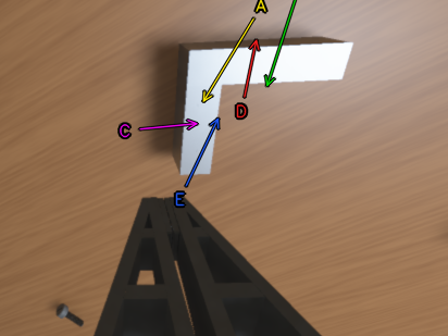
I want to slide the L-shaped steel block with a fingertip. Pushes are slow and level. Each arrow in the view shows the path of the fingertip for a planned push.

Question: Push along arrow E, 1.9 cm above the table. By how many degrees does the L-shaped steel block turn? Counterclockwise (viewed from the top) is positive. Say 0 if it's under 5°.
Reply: 0

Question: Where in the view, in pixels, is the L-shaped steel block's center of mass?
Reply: (229, 88)

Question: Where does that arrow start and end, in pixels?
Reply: From (186, 185) to (217, 118)
